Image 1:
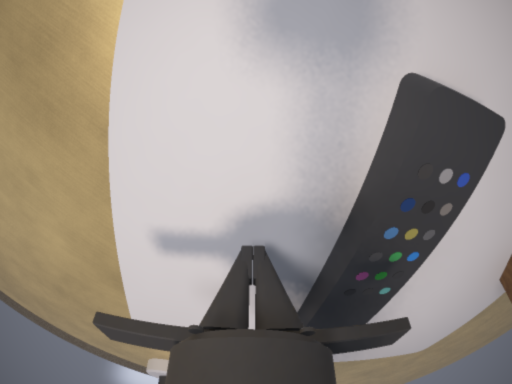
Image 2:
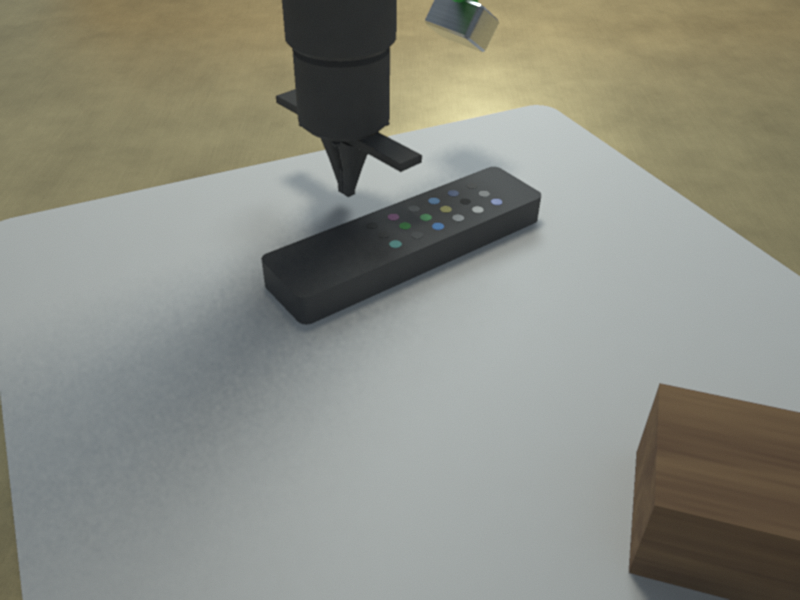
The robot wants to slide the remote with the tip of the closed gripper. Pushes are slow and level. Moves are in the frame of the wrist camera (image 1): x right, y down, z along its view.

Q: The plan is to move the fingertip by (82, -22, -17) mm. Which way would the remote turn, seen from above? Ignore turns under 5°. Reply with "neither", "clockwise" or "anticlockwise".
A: clockwise

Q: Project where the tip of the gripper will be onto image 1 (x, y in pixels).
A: (423, 204)

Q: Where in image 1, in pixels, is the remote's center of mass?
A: (378, 257)

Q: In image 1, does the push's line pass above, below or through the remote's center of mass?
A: Above it

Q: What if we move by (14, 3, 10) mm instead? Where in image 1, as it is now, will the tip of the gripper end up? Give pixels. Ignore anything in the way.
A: (280, 250)

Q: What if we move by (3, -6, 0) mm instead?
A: (259, 237)
